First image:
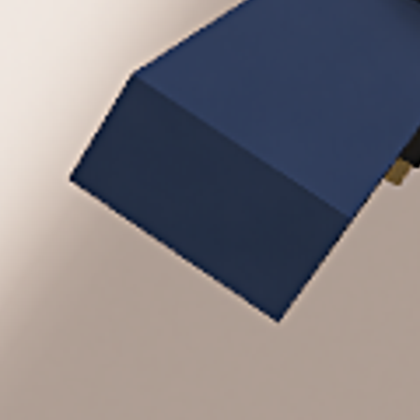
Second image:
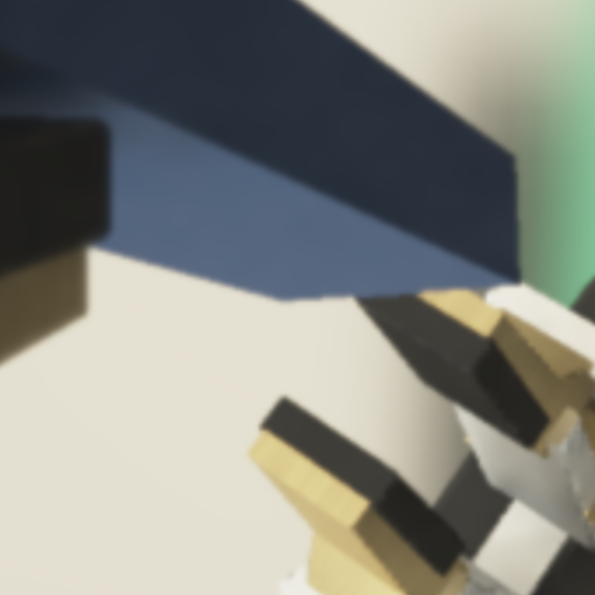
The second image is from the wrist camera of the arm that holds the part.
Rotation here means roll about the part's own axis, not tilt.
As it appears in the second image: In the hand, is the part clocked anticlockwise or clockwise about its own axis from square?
Anticlockwise
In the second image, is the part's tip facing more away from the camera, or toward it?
Away
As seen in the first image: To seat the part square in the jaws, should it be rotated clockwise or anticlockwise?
Anticlockwise
